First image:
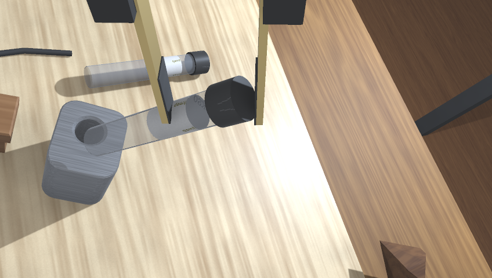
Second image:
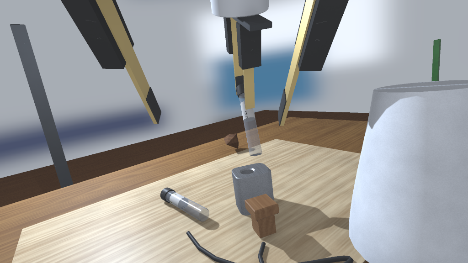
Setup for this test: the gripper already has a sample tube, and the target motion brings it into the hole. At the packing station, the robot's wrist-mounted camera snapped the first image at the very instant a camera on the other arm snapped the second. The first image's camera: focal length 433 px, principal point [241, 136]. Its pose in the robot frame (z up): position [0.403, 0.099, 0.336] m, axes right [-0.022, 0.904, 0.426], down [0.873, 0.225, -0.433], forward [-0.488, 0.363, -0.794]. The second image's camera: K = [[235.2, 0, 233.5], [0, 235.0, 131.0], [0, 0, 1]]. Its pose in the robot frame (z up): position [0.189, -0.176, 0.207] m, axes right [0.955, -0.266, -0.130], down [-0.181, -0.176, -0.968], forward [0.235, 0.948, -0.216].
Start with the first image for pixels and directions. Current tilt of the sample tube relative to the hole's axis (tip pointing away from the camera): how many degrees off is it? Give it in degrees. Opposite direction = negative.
2
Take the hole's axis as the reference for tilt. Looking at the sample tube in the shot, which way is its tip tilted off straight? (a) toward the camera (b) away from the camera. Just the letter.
b
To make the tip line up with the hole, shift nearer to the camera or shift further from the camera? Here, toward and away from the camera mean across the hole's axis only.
Further
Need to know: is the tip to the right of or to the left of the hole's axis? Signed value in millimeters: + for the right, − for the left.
5.1
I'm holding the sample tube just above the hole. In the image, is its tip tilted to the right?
No
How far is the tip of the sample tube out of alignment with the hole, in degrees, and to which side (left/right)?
30 degrees, left
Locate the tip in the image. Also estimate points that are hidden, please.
[95, 141]
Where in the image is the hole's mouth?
[90, 130]
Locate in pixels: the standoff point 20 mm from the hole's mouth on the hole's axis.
[95, 115]
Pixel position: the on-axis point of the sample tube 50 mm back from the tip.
[157, 123]
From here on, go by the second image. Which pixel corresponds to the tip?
[256, 154]
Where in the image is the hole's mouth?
[247, 171]
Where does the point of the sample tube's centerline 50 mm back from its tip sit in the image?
[249, 120]
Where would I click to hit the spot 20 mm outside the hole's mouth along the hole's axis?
[245, 157]
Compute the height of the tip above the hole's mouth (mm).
18.7 mm
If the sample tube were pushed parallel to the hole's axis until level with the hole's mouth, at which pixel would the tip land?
[257, 167]
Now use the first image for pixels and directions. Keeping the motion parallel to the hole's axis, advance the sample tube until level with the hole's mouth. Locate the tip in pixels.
[90, 154]
